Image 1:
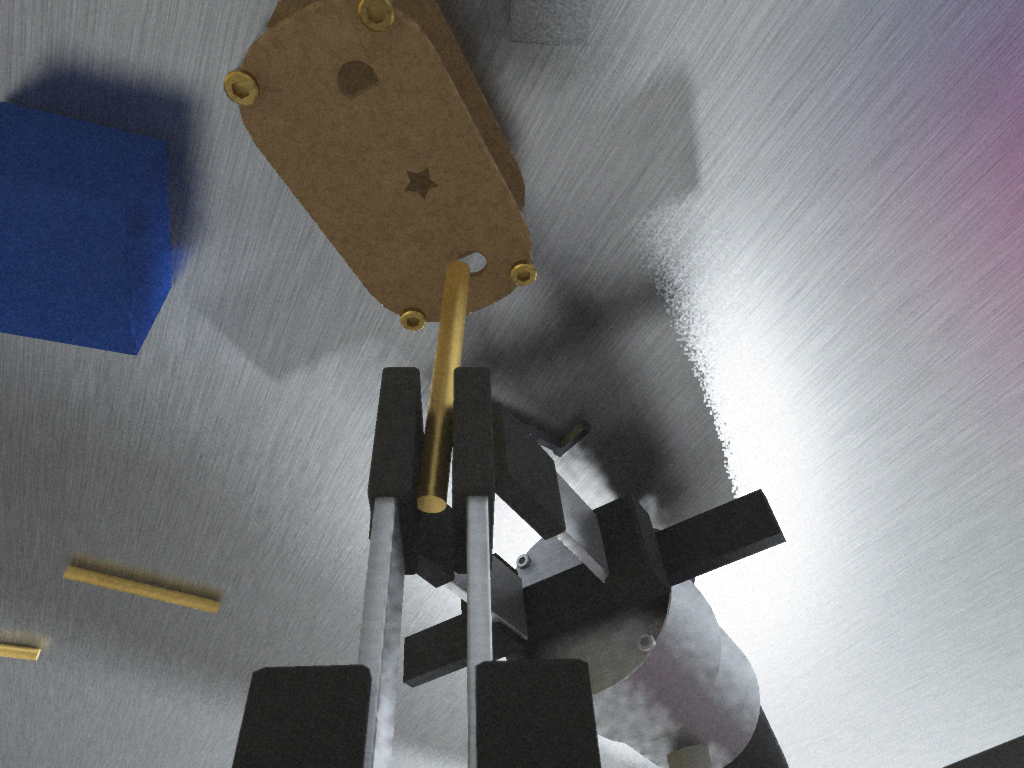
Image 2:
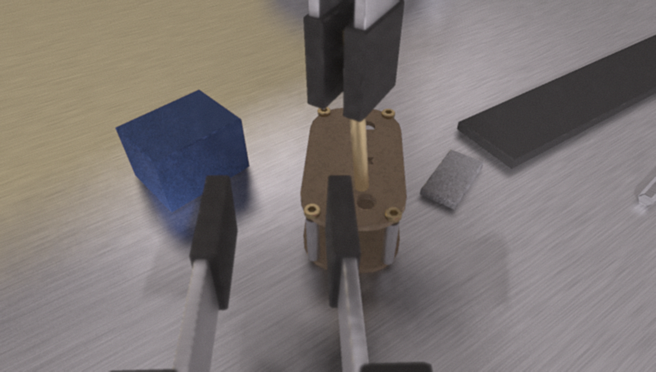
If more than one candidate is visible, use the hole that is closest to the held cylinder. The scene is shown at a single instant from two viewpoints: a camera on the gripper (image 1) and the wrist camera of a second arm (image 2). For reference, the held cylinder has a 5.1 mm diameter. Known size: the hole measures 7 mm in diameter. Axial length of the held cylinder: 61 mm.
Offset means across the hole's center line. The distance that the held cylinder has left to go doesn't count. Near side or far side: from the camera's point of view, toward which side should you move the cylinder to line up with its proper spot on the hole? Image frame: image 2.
Near side
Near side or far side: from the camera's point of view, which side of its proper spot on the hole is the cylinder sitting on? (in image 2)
Far side
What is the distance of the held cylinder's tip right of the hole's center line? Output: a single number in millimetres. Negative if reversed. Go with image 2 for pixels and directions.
-1.8
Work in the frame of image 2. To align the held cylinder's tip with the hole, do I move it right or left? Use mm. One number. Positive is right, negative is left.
1.8
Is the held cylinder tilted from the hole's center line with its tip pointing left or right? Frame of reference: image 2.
right
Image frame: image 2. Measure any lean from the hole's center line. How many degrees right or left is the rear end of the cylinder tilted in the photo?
5.1° left.
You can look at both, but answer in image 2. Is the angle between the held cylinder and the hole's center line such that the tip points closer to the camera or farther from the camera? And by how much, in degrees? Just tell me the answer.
1.6° farther
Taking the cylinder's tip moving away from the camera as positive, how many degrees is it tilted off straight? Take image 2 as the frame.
1.6°
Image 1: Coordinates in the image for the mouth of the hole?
(471, 265)
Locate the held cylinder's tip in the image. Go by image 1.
(458, 269)
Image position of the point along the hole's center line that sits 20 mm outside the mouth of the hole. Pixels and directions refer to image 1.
(472, 320)
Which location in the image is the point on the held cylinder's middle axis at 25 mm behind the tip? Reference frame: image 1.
(449, 349)
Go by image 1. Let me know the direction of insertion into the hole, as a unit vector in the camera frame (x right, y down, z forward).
[-0.05, -0.69, 0.72]
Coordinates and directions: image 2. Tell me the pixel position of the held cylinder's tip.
(361, 186)
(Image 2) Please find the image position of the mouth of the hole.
(365, 201)
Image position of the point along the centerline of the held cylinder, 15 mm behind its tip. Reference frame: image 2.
(359, 156)
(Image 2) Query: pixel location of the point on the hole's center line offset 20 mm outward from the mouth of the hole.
(368, 160)
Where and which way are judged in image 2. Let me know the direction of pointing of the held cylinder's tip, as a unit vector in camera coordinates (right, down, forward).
[0.10, 0.70, 0.71]
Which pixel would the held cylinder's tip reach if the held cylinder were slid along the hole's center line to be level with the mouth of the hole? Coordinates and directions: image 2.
(361, 195)
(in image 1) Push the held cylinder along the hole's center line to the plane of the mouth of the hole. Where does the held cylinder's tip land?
(458, 258)
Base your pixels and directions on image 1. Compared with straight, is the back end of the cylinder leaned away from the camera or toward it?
Away from the camera
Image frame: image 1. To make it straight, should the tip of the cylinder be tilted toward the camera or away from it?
The tip should be tilted 3.6° away from the camera.
